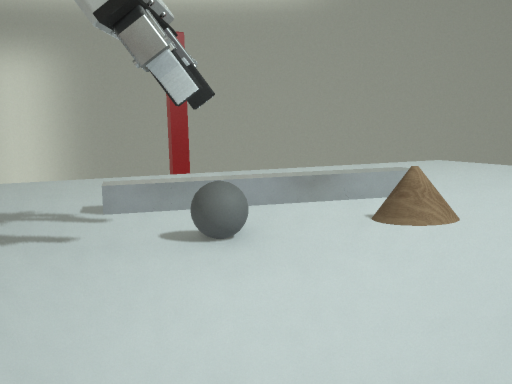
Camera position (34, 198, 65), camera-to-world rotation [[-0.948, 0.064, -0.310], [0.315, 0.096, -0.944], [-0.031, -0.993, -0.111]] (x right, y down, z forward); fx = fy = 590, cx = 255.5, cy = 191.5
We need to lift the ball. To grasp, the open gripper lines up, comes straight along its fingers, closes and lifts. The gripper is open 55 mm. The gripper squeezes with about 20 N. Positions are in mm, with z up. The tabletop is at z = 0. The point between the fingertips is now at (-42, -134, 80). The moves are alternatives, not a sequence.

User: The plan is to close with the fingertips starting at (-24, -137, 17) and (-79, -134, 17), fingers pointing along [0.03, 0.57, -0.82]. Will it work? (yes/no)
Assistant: yes

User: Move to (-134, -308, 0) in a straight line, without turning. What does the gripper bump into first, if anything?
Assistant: The steel bar

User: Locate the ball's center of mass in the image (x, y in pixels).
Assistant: (219, 209)

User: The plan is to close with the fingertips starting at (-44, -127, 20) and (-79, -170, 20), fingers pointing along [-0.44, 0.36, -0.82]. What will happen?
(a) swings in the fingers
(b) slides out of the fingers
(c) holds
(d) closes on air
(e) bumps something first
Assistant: e

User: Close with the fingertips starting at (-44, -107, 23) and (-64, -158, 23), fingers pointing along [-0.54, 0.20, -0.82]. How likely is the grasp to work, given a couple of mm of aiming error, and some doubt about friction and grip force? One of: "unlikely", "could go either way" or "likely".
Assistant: likely

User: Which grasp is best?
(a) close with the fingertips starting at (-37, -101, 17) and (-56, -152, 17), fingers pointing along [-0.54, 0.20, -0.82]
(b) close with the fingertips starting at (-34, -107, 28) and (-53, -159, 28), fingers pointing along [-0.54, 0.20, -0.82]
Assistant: (a)

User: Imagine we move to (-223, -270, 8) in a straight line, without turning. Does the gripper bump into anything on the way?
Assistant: Yes.

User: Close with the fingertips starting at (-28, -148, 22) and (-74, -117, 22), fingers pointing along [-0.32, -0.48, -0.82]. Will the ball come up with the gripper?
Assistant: Yes
